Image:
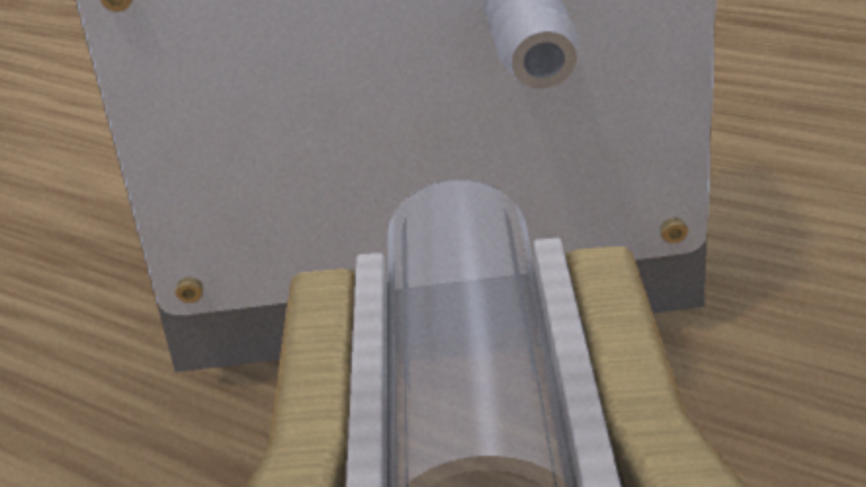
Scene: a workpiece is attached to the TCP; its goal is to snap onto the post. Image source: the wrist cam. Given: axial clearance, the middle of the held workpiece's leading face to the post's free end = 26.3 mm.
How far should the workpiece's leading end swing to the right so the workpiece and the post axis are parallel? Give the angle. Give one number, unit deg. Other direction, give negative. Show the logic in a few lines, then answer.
Leading end at (456,234)
20 mm back along its center line: (474,417)
If it were straight, that would be at (489,416)
The difference has a component of 14.8 px to the left
At about 13.58 px/mm, that's 14.8 / 13.58 = 1.1 mm
Its rear end leans asin(1.1 / 20) = 3° that way, so its leading end points to the right
So: -3
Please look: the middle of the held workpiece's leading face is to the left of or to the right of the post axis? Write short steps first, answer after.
Leading end at (456,234), post at (544,60)
Gap along the axis ≈ 26.3 mm
Pushed straight on, it lands at (430,85)
Its miss has a component of 116.5 px to the left
Scale that way ≈ 8.55 px/mm
Offset = 116.5 / 8.55 = 13.6 mm
So: Left
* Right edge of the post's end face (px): (576,51)
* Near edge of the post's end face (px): (537,32)
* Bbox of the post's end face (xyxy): [511, 31, 576, 88]
